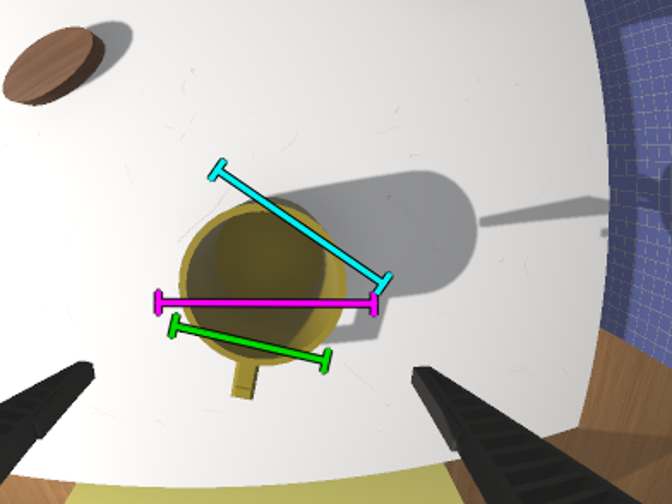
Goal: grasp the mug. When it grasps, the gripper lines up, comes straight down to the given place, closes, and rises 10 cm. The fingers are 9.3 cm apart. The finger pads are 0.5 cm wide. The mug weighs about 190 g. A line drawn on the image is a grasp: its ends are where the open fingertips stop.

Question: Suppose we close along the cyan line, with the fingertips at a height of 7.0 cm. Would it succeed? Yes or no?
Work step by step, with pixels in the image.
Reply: Open fingertips: (217, 169) and (383, 283)
Way in: clear.
The fingers overlap it by 1.1 cm from their tips.
They only catch its edge, so the first finger pushes it aside.
Answer: No
